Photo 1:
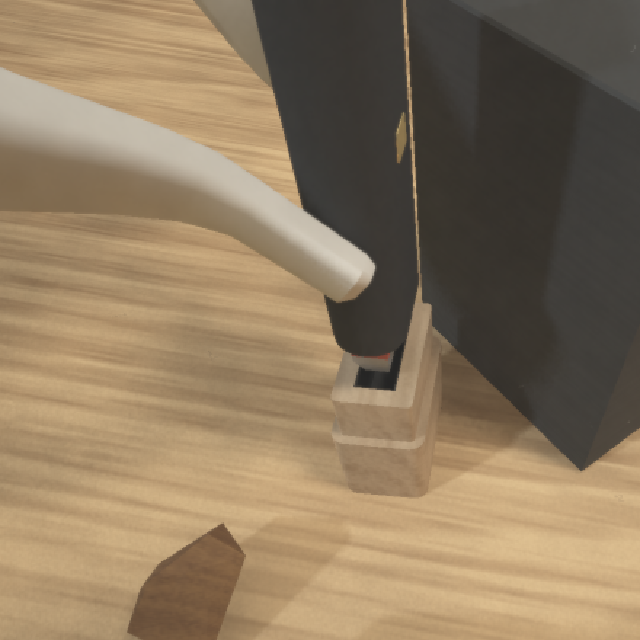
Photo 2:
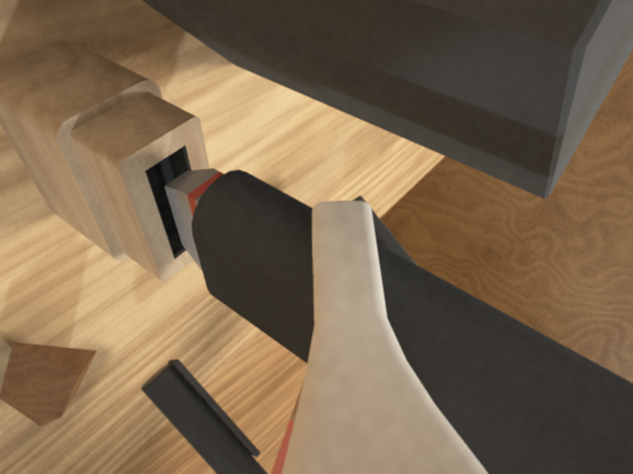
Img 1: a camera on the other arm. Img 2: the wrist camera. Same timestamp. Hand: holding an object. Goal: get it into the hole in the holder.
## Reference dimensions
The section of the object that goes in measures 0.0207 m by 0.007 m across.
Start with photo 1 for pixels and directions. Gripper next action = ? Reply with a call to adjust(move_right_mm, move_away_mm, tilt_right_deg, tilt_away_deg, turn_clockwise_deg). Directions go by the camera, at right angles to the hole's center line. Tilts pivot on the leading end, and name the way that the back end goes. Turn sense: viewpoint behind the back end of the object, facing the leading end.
adjust(0.0, 0.0, 0, 0, 0)
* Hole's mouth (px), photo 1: (384, 348)
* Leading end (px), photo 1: (383, 344)
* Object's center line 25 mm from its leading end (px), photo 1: (369, 245)
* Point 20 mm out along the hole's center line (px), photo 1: (373, 274)
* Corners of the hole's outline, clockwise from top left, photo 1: (376, 311), (410, 315), (393, 389), (355, 385)
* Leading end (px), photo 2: (184, 209)
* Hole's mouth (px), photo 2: (179, 206)
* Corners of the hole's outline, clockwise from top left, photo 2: (147, 171), (184, 148), (204, 233), (175, 256)
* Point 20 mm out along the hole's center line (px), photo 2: (262, 259)
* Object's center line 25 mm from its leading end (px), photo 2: (292, 278)
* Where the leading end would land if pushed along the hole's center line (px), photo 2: (179, 206)
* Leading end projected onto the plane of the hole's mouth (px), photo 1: (384, 348)
